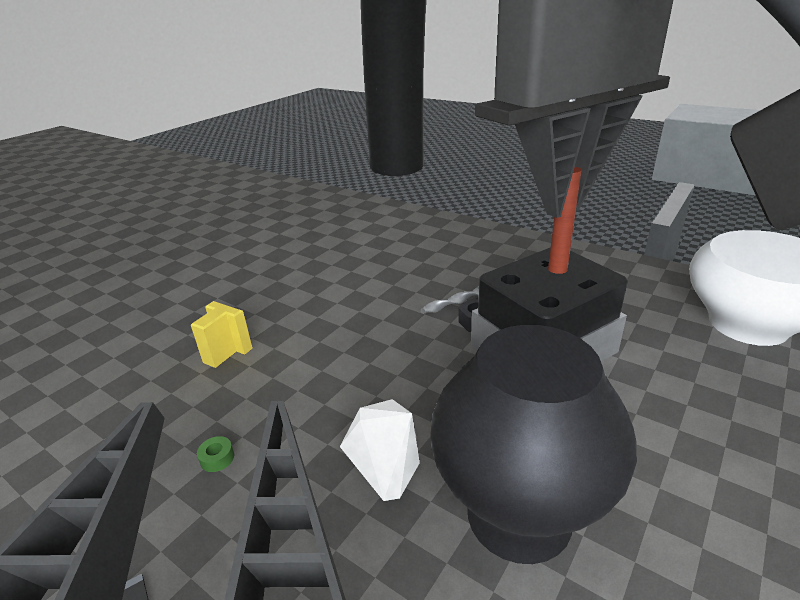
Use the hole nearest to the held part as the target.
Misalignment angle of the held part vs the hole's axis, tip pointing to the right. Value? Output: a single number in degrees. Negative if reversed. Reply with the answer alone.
0

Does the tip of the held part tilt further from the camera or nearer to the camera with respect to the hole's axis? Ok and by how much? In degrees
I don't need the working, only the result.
0°

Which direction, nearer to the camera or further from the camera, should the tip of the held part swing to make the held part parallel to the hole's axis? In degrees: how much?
0°

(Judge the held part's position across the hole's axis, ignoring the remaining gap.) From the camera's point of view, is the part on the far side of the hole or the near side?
The far side

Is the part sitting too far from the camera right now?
Yes

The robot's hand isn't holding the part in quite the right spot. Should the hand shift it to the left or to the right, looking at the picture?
It should shift it to the left.

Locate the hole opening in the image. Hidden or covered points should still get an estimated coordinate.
(548, 301)

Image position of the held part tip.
(557, 269)

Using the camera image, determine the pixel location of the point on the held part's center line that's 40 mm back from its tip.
(565, 206)

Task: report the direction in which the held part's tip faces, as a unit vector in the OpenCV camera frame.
[0.05, 0.84, 0.54]

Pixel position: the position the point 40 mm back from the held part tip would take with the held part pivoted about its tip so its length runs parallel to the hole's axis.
(565, 206)
